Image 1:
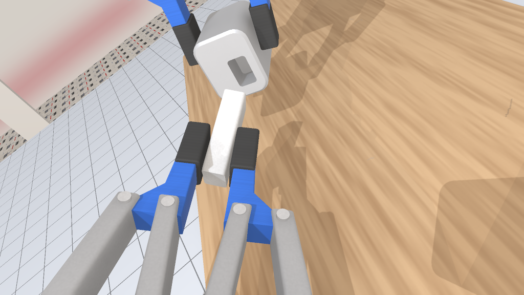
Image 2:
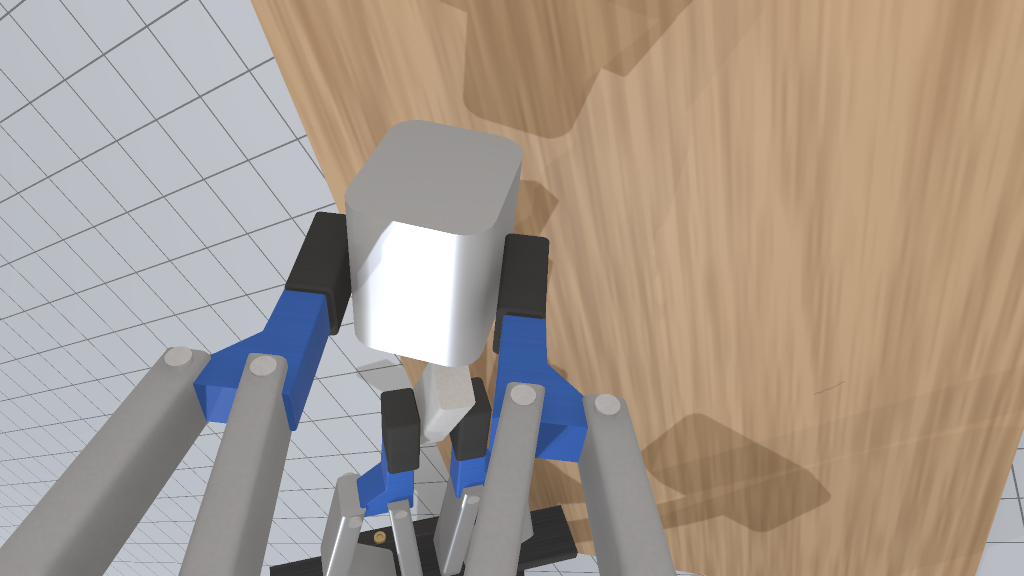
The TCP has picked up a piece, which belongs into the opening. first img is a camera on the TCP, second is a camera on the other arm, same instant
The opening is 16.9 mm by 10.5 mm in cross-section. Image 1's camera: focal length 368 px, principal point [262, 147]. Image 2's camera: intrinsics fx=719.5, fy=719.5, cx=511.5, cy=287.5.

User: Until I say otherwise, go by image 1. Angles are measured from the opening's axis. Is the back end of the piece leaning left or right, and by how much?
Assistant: Left, 2.4°
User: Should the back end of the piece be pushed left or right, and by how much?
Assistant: Right, 2.4°
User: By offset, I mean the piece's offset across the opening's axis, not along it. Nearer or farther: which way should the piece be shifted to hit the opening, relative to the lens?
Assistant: Farther
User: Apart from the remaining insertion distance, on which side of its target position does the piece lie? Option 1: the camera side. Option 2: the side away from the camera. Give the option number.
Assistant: 1
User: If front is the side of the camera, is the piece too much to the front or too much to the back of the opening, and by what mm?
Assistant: Too much to the front, 1.5 mm.
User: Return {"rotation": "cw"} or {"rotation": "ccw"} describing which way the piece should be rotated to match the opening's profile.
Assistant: {"rotation": "ccw"}
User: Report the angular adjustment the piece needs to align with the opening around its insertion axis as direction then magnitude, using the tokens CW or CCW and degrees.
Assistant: CCW 29.9
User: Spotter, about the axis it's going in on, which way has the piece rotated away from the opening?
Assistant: Clockwise
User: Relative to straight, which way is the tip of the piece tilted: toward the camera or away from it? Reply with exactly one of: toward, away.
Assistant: toward
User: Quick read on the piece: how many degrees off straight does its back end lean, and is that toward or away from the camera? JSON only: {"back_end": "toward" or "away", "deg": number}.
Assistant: {"back_end": "away", "deg": 23.8}
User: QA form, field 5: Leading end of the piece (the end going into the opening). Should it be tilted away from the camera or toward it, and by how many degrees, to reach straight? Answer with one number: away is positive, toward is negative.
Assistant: 23.8°
